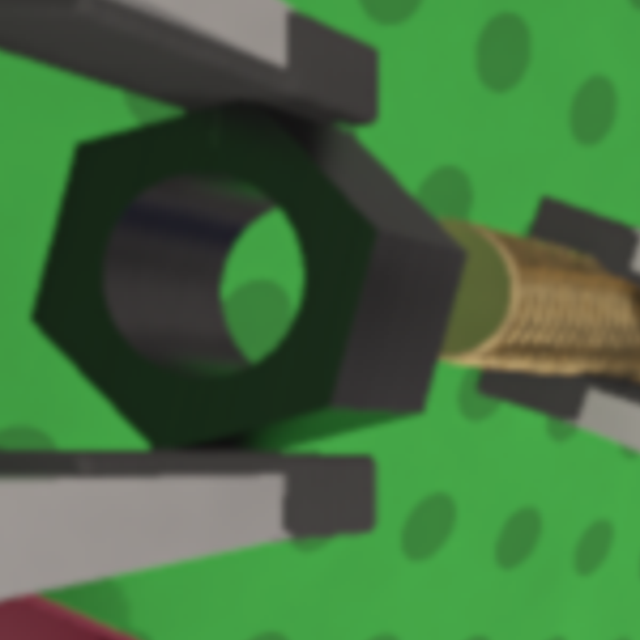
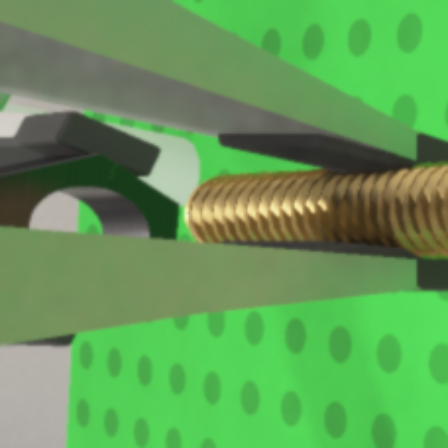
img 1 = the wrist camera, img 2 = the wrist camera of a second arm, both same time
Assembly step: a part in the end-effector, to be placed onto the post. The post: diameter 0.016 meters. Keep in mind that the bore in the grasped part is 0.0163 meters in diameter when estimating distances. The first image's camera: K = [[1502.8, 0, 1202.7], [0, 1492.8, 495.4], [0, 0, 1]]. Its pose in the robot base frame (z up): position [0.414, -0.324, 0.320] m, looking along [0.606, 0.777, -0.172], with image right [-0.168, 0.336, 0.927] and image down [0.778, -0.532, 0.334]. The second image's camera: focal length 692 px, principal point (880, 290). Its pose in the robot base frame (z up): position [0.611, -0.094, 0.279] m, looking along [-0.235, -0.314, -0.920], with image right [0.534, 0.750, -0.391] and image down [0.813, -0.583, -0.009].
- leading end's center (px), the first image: (311, 294)
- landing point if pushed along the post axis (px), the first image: (477, 321)
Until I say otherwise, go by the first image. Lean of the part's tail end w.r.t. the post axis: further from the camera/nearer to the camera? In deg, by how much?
further, 1°
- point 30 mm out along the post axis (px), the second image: (118, 221)
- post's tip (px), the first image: (446, 289)
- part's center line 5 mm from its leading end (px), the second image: (75, 231)
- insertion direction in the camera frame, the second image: [0.97, 0.00, -0.24]
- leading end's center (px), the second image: (93, 230)
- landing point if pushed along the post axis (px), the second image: (206, 227)
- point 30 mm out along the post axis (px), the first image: (264, 253)
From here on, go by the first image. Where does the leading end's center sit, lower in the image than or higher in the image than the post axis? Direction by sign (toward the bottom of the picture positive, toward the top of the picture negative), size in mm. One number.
2.8
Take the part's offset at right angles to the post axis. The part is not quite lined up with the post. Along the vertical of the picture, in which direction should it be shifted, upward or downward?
Upward
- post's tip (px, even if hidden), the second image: (234, 218)
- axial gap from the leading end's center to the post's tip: 28.7 mm
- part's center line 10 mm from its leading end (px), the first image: (233, 280)
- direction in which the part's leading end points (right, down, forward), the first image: [0.04, -0.02, 1.00]
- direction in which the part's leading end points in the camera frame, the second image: [0.97, 0.00, -0.26]
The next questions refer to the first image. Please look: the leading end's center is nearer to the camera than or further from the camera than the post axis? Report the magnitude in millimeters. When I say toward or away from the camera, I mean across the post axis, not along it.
nearer, 3.9 mm
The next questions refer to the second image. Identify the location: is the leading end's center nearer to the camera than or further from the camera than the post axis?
nearer
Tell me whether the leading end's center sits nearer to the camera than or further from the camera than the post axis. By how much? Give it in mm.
nearer, 4.6 mm
